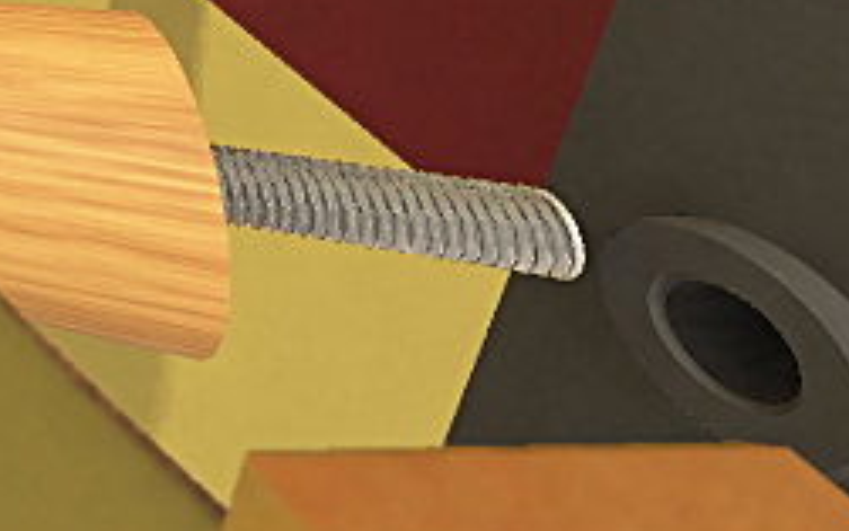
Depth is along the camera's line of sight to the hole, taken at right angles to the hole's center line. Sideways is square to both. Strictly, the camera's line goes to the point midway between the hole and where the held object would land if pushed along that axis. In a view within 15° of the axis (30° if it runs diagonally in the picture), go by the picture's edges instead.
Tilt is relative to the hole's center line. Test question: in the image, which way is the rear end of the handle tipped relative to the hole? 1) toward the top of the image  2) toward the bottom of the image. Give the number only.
1

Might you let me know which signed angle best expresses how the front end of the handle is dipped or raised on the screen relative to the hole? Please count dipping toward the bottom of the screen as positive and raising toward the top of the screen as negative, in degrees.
+11.3°

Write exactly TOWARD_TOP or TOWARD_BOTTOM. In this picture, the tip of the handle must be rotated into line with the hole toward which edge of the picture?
TOWARD_TOP

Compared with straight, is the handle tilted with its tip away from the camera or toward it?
It's tilted with its tip toward the camera.

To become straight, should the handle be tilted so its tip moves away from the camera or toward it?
It should be tilted so its tip moves away from the camera.

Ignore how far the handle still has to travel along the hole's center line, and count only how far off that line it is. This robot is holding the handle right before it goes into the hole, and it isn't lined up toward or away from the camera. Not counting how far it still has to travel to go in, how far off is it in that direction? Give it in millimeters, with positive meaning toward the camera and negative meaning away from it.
-4.7 mm

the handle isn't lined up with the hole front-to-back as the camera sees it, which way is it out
back, away from the camera

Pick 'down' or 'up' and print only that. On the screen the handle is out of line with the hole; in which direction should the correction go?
down
